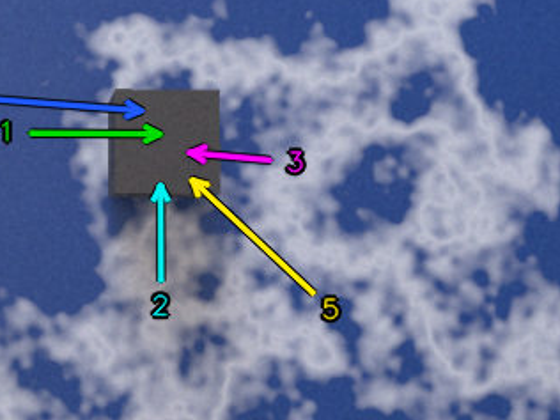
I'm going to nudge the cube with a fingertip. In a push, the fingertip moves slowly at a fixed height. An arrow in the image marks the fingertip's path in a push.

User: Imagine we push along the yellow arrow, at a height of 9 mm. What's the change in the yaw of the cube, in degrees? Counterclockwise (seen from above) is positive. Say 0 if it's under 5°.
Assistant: 0
